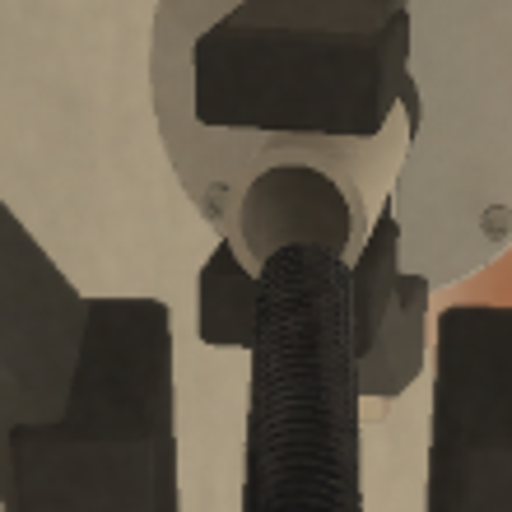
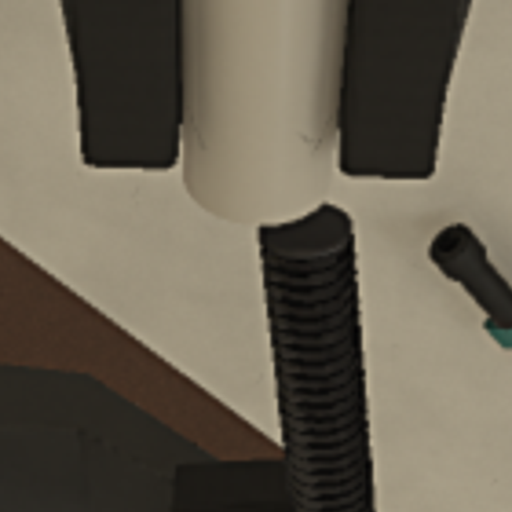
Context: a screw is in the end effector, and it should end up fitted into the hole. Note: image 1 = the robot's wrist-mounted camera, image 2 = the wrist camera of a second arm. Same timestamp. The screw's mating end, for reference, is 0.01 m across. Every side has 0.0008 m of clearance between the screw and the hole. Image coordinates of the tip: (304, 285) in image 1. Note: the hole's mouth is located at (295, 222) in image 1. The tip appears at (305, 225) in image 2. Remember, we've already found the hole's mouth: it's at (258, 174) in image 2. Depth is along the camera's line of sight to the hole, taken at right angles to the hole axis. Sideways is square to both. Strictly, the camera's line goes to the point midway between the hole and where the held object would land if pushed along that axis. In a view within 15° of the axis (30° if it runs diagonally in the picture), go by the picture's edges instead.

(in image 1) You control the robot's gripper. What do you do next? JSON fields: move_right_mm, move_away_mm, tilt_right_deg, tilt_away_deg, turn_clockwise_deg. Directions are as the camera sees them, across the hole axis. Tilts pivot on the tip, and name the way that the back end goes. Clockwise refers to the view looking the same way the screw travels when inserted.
{"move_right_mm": -4.0, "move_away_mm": -3.4, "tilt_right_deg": -11, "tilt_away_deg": -3, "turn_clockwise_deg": 0}
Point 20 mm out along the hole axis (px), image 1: (259, 279)
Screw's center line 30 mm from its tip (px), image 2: (326, 445)
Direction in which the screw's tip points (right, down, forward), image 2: [-0.09, -0.85, -0.52]
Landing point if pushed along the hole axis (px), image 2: (307, 189)
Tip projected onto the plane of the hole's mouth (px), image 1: (312, 271)

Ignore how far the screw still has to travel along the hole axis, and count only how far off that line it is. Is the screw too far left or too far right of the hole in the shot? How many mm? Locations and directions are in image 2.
Right, 5 mm

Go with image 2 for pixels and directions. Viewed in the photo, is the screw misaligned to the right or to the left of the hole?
Right
